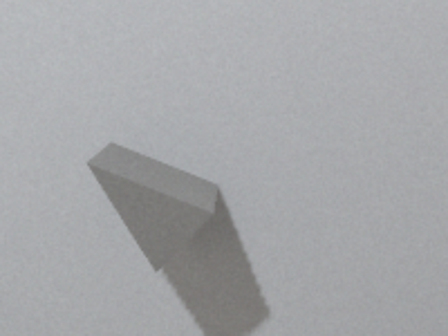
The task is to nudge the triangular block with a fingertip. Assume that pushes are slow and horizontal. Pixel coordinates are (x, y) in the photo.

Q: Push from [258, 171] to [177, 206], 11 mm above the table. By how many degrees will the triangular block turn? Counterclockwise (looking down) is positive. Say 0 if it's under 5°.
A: -48

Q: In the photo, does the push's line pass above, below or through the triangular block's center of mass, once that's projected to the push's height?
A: Below it

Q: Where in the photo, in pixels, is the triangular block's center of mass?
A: [159, 201]

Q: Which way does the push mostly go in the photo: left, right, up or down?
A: left
